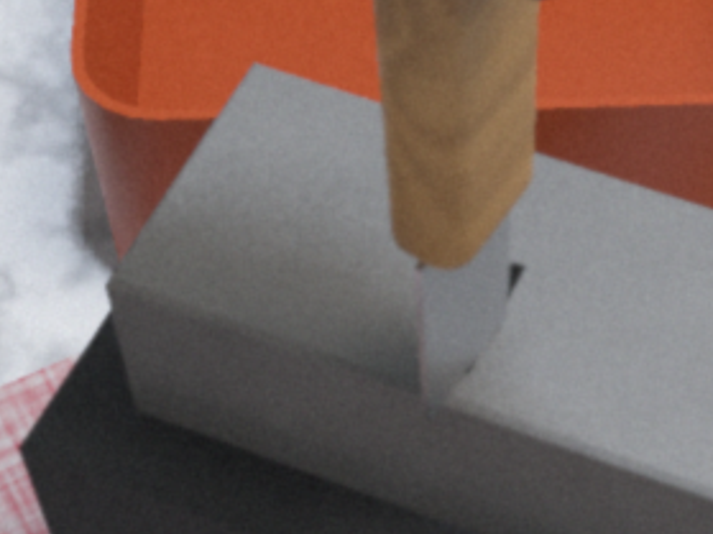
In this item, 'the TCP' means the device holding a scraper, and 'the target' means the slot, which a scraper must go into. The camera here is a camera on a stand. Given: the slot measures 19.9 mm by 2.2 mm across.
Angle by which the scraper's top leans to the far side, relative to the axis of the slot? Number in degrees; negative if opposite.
-7

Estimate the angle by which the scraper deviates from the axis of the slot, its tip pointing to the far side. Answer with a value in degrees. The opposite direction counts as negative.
7

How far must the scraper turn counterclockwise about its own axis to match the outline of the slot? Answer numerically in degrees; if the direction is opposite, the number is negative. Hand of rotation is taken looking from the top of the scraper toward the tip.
10

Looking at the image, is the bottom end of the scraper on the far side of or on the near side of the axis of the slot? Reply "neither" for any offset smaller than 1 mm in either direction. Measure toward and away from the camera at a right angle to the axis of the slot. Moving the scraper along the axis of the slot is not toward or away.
Near side

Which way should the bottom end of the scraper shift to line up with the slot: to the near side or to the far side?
Far side

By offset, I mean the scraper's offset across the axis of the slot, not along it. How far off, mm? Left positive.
3.2 mm

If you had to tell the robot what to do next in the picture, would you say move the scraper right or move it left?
I'd say move it right.

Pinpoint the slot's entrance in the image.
(490, 317)

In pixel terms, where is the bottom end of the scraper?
(466, 368)

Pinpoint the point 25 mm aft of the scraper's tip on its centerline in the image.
(464, 265)

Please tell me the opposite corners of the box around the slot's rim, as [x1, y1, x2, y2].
[452, 261, 526, 374]

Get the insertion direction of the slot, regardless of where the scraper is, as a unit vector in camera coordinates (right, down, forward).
[0.00, 0.51, 0.86]

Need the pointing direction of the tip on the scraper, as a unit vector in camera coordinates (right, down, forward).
[0.00, 0.40, 0.92]

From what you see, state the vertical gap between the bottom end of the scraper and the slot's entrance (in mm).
1.1
